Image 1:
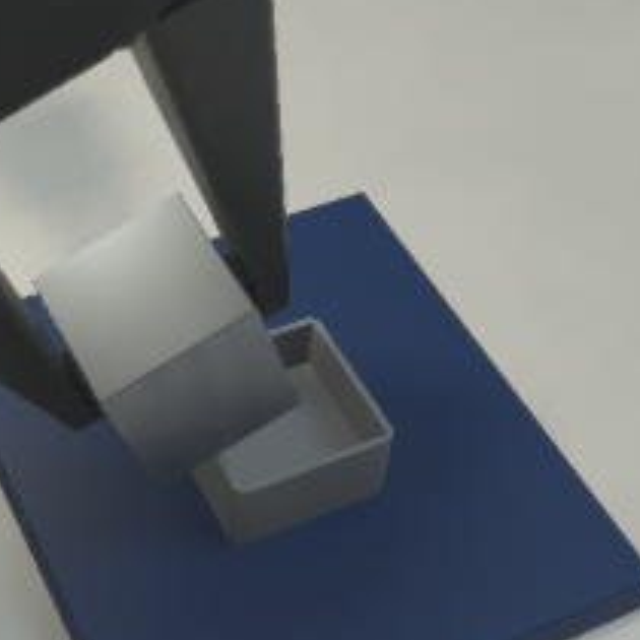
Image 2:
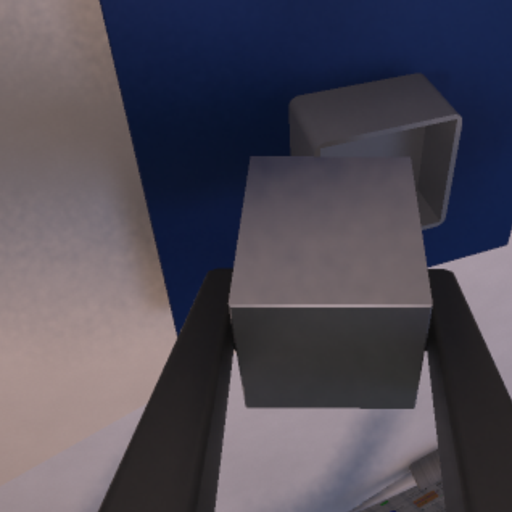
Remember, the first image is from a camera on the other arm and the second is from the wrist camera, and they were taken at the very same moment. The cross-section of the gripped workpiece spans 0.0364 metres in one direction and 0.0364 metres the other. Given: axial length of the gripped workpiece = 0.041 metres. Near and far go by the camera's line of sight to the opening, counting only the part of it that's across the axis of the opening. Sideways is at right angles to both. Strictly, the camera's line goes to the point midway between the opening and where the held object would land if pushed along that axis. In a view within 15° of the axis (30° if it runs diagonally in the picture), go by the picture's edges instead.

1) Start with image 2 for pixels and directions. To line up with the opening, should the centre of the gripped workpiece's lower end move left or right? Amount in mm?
right, 15.4 mm
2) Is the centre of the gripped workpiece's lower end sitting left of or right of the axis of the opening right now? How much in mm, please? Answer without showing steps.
left, 15.4 mm
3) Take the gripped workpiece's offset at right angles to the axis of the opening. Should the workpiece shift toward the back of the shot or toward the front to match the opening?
Toward the back
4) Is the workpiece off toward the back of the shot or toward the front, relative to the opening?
Toward the front
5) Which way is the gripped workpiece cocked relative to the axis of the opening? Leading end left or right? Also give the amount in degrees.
right, 18.7°
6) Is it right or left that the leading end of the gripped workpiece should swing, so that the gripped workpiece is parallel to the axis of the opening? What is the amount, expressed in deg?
left, 18.7°
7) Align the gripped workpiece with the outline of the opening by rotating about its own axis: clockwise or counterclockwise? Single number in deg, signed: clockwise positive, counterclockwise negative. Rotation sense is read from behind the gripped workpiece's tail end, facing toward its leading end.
0.9
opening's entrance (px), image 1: (279, 401)
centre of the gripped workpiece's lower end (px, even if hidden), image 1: (196, 388)
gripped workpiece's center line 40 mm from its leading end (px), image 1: (141, 296)
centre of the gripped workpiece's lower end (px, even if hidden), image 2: (330, 211)
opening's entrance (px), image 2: (386, 188)
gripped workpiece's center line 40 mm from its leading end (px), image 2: (330, 357)
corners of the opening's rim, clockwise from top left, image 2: (320, 148), (457, 118), (440, 221), (320, 253)
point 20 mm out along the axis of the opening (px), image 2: (419, 240)
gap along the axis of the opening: 8.4 mm
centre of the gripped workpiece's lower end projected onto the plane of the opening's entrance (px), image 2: (319, 189)
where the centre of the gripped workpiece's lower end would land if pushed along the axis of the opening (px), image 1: (195, 410)
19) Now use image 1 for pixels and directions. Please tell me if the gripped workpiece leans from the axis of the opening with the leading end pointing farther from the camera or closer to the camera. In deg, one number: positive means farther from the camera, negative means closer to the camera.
11.1
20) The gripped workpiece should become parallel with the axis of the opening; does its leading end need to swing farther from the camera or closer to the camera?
closer
